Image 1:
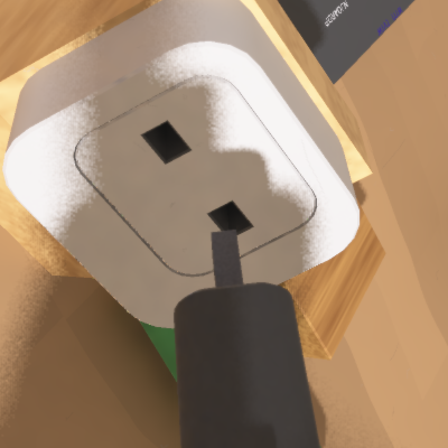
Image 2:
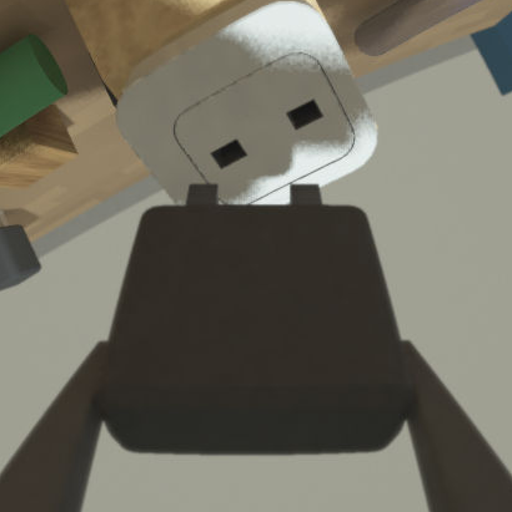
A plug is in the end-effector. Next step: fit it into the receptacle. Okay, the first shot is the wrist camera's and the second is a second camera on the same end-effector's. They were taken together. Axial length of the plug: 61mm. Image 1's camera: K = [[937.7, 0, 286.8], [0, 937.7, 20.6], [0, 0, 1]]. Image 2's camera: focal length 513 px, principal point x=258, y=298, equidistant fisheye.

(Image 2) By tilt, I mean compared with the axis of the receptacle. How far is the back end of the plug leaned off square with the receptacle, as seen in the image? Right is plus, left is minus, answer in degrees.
-5°
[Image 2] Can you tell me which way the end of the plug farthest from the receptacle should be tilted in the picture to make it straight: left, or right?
Right
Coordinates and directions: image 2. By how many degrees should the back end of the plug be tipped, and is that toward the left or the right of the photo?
5°, toward the right.
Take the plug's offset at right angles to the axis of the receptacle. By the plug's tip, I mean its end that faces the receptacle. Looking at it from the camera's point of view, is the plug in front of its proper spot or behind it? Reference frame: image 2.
behind
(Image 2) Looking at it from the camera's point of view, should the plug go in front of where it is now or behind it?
front
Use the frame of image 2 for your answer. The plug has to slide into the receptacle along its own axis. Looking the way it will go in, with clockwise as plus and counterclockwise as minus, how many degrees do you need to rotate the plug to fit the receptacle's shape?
-29°
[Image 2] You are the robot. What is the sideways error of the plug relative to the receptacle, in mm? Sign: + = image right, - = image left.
-5.3 mm
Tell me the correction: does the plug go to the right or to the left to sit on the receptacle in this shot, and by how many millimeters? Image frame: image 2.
To the right, 5.3 millimeters
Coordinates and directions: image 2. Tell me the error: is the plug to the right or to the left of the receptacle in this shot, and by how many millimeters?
To the left, 5.3 millimeters
